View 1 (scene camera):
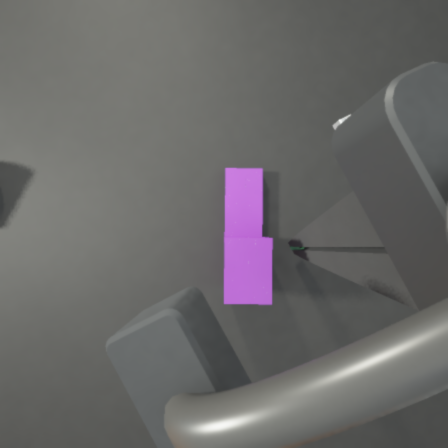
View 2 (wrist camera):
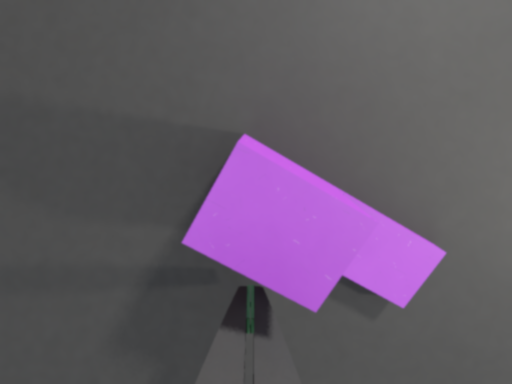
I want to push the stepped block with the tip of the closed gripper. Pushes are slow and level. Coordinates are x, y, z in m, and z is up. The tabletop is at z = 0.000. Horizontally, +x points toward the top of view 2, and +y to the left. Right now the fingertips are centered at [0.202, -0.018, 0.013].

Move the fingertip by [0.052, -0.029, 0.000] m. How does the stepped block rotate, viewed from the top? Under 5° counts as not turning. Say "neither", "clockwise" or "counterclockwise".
counterclockwise

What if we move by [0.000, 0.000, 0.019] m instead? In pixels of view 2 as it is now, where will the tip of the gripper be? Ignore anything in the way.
[250, 315]

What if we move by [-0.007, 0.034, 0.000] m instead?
[186, 304]
